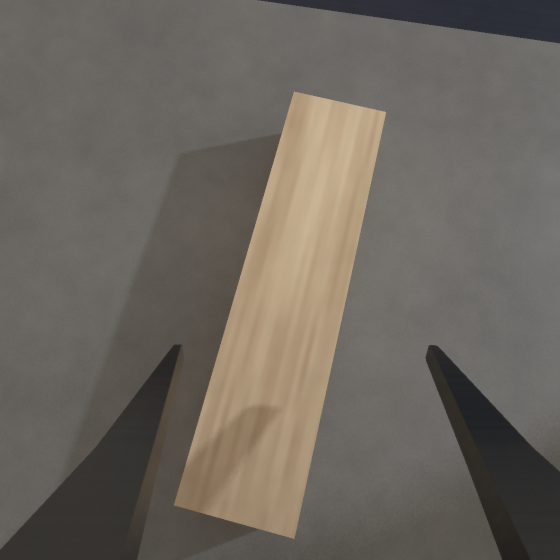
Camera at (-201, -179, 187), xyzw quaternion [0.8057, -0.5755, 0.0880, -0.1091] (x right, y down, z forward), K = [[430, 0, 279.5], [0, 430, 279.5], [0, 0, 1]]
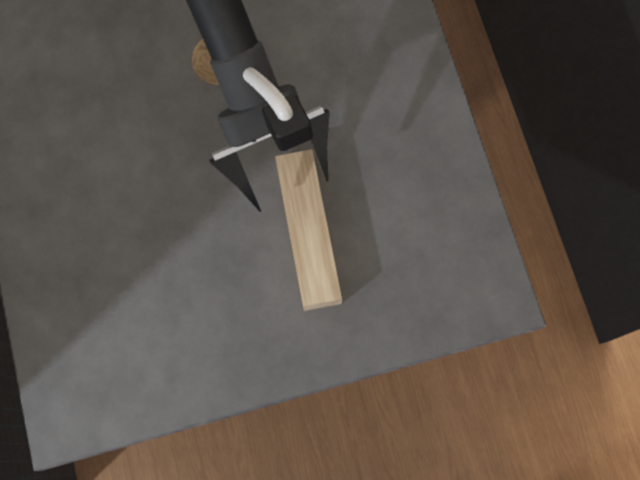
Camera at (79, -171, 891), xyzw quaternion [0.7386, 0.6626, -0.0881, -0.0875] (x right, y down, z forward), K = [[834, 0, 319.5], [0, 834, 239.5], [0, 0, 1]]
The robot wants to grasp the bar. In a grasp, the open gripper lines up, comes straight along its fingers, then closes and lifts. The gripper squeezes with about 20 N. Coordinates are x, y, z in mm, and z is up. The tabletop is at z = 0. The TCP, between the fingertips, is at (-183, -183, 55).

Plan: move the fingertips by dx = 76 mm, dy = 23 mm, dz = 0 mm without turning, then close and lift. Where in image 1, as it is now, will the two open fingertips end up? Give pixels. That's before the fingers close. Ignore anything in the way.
(205, 126) and (414, 128)

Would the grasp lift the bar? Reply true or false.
false

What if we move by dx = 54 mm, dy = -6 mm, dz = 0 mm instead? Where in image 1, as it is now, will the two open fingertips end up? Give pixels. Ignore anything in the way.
(261, 205) and (481, 207)

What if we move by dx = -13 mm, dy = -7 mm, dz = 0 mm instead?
(188, 400) and (440, 400)

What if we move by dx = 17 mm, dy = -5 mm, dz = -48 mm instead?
(230, 330) and (407, 330)

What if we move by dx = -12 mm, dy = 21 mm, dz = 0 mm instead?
(104, 367) and (352, 367)

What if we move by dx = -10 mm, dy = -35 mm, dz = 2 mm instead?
(280, 422) and (537, 422)

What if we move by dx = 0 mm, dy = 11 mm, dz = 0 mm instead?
(149, 338) and (392, 339)

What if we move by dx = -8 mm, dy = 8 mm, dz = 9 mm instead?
(139, 366) and (404, 366)

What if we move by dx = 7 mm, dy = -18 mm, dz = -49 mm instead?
(253, 363) and (432, 363)
